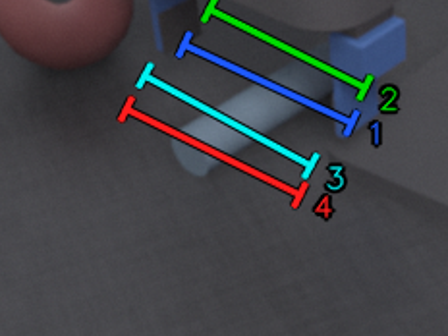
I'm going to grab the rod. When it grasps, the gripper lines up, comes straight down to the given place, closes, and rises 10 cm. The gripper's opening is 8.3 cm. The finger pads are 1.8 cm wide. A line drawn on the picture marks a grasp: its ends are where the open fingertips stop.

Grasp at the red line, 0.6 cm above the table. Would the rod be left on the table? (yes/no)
no
